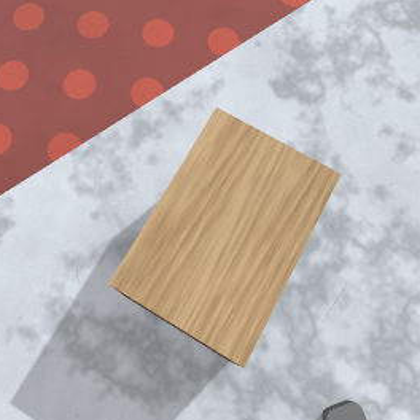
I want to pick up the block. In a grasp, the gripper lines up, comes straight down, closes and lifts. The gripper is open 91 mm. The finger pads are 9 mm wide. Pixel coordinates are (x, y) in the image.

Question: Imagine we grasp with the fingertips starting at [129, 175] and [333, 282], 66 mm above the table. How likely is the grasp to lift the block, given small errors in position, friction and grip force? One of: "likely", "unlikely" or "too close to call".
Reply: likely
